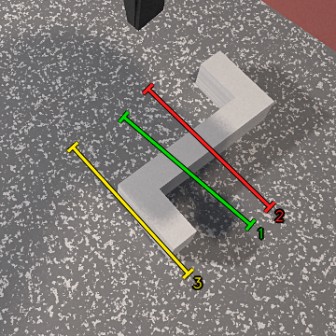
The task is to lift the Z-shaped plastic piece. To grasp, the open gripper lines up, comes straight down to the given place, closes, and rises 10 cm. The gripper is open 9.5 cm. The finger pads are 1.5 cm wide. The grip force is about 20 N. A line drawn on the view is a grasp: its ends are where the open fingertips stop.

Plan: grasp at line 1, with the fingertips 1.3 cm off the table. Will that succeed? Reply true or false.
true
